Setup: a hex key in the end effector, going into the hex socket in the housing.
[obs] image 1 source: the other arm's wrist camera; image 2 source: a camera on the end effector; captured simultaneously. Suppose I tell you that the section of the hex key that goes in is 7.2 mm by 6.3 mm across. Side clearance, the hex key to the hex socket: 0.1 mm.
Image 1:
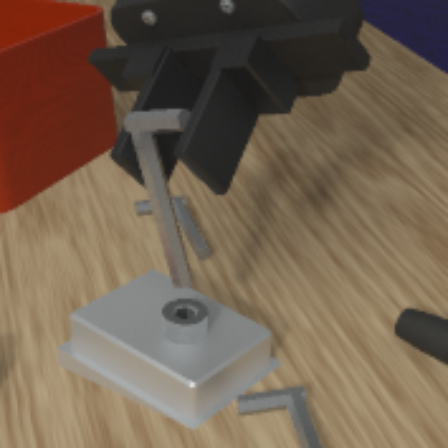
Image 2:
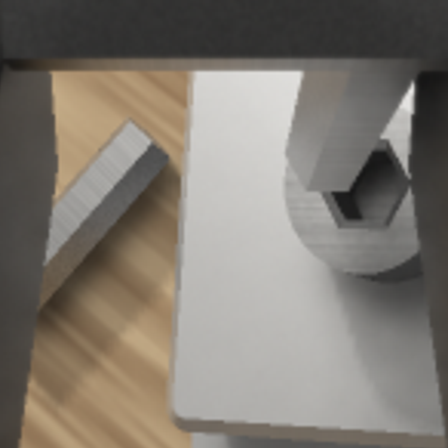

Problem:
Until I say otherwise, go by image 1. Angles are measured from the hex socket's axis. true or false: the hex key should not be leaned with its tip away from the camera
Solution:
false

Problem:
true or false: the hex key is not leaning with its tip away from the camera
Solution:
true

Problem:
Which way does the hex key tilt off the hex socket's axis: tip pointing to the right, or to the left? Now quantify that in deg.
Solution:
Right, 15 degrees

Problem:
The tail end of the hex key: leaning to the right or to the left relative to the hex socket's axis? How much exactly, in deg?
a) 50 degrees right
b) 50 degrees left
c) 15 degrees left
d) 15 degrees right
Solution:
c

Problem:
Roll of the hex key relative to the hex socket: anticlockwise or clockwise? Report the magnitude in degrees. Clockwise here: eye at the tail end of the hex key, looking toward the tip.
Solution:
Anticlockwise, 3 degrees

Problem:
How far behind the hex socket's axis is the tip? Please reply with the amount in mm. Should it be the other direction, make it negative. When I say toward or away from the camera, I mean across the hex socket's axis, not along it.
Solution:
-1

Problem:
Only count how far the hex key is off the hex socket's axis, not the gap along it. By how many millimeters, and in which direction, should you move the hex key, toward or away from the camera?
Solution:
1 mm away from the camera
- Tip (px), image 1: x=184, y=285
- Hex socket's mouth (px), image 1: x=185, y=311
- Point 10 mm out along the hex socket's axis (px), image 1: x=185, y=287
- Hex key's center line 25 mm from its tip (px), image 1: x=165, y=216
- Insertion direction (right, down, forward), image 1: [-0.14, 0.82, 0.55]
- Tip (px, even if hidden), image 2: x=325, y=155
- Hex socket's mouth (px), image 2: x=363, y=184
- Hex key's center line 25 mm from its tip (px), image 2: x=345, y=106
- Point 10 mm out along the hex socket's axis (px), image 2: x=330, y=167
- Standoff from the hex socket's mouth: 11 mm
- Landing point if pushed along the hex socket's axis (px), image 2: x=363, y=175
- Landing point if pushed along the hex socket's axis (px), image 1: x=183, y=312

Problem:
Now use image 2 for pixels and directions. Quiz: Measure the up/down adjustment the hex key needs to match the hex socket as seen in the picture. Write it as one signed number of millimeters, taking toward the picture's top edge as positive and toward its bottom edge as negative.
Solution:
-1 mm
